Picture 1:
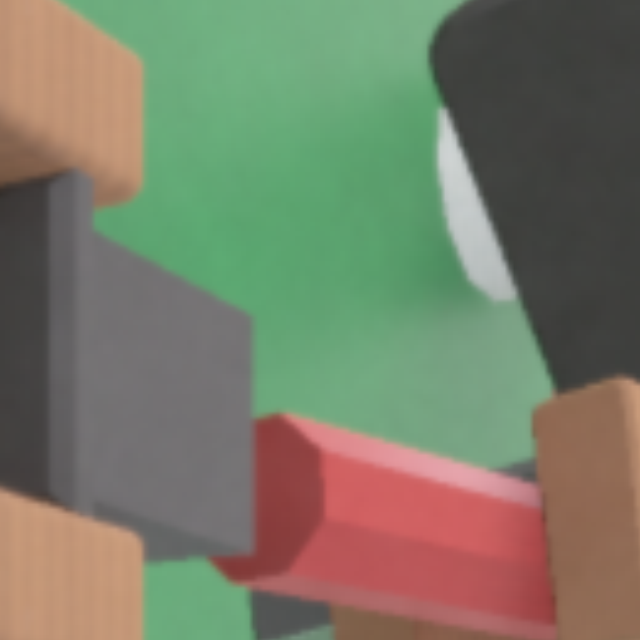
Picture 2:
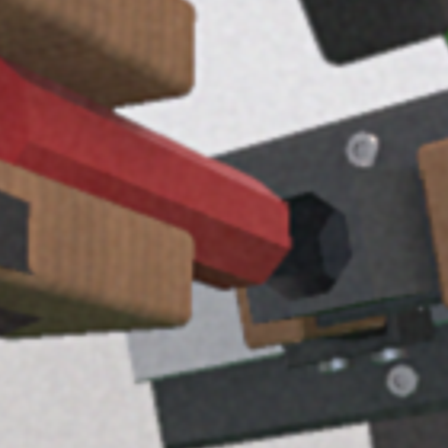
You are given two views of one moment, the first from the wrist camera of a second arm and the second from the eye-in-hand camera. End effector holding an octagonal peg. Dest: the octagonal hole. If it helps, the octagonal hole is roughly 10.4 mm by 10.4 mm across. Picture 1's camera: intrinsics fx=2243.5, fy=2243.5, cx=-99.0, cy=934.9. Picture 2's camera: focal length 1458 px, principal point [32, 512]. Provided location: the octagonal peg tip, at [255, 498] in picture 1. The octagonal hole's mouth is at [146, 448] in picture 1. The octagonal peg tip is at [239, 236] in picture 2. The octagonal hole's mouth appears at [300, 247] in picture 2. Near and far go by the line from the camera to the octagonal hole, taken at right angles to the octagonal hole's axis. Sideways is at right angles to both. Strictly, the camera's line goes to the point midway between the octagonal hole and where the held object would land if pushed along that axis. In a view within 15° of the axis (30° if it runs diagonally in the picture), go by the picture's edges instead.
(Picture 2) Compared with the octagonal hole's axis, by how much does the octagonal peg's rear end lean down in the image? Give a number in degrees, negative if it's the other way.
-10
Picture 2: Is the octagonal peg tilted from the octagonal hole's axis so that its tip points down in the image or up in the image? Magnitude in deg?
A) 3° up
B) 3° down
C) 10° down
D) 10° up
C
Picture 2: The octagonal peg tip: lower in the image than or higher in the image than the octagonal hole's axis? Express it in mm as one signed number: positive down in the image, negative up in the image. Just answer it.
-1.2
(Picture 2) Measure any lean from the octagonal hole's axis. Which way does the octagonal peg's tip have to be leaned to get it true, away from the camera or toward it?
Away
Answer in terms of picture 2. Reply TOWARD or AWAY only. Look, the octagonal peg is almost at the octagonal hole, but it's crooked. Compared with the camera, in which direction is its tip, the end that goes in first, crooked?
TOWARD
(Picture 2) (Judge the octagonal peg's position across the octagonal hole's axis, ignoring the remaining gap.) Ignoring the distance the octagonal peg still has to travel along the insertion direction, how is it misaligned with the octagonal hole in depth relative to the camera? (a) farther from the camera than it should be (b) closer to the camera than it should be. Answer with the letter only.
a
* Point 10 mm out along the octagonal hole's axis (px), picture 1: [220, 477]
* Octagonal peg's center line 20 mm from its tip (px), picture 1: [426, 538]
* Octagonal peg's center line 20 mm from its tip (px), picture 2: [135, 194]
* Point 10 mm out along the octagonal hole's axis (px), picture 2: [261, 248]
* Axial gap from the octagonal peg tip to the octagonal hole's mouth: 11.9 mm
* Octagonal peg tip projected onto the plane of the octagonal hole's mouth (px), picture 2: [287, 235]
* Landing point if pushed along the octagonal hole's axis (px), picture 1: [168, 465]
